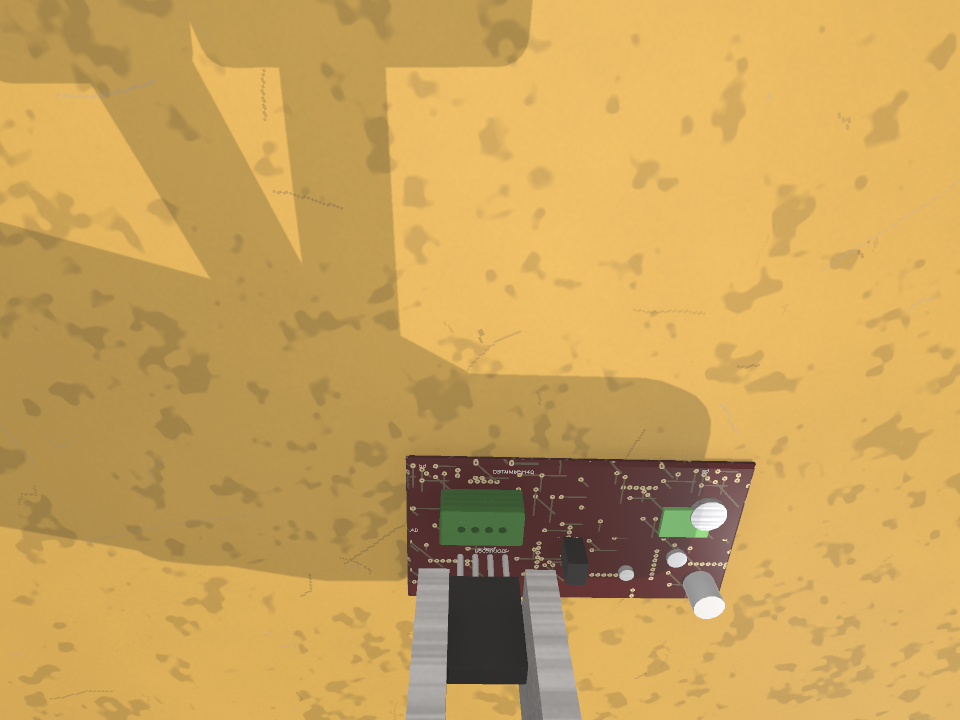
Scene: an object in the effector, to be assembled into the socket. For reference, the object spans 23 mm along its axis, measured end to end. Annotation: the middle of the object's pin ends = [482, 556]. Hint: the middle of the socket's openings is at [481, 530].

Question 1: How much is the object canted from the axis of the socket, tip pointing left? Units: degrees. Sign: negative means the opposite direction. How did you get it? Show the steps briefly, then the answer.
Tip at [482, 556]
20 mm back along its center line: [486, 659]
If it were straight, that would be at [486, 659]
The difference has a component of 0.1 px right
At about 7.07 px/mm, that's 0.1 / 7.07 = 0.0 mm
Its rear end leans asin(0.0 / 20) = 0° that way
Answer: 0

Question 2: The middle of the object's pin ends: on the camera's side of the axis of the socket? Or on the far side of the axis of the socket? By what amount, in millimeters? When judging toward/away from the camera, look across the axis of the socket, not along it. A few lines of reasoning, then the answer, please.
Tip at [482, 556], socket at [481, 530]
Gap along the axis ≈ 8.6 mm
Pushed straight in, it lands at [481, 522]
Its miss has a component of 8.4 px towards the camera
Scale that way ≈ 4.23 px/mm
Offset = 8.4 / 4.23 = 2.0 mm
Answer: Camera's side, 2.0 mm

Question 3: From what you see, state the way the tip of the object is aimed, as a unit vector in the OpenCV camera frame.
[-0.02, -0.44, 0.90]

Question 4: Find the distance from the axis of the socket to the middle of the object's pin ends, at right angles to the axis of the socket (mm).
2.0 mm
